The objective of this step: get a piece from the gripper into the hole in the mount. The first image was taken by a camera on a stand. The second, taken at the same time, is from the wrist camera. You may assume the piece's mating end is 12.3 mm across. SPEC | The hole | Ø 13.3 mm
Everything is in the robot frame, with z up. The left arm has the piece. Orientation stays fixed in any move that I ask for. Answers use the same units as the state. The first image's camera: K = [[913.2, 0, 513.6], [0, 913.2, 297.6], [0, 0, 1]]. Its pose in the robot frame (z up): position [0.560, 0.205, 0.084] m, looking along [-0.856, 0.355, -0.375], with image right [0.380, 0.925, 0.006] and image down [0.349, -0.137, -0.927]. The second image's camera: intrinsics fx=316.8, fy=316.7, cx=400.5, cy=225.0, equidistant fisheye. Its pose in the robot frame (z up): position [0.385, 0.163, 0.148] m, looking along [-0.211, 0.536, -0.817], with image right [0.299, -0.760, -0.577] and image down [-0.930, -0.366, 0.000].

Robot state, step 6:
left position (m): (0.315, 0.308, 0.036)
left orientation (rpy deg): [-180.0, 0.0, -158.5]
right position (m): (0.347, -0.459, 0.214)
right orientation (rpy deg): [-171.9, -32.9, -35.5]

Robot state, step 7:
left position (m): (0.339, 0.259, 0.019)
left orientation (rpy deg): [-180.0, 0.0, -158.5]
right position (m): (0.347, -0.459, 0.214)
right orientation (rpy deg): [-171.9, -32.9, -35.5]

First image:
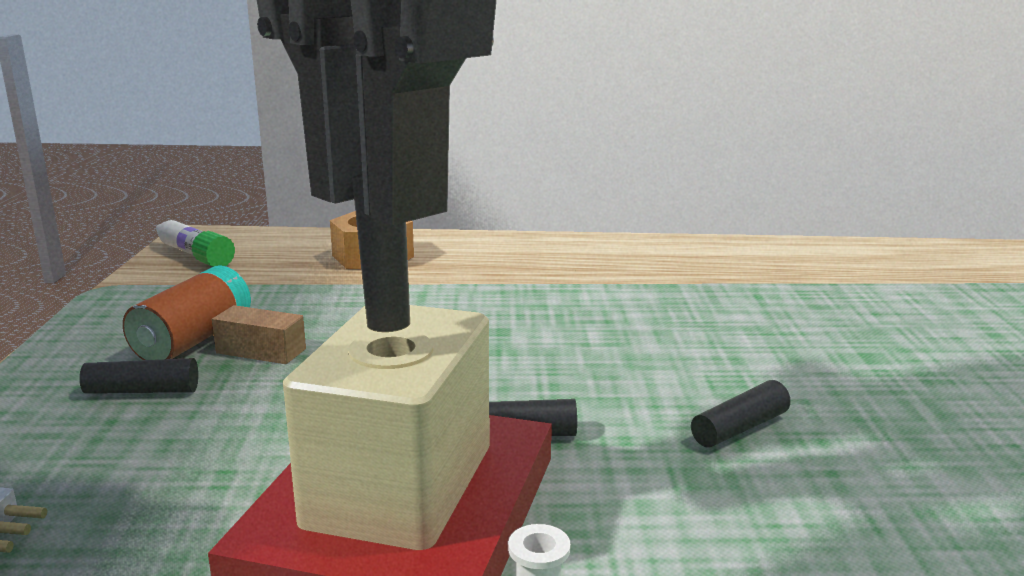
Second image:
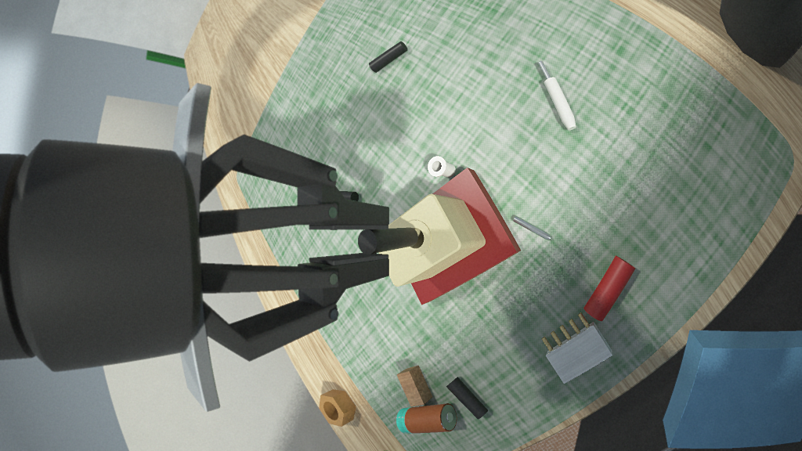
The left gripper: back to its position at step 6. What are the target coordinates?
(0.315, 0.308, 0.036)

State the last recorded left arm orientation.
[-180.0, 0.0, -158.5]

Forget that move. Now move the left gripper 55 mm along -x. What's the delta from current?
(-0.055, 0.000, 0.000)
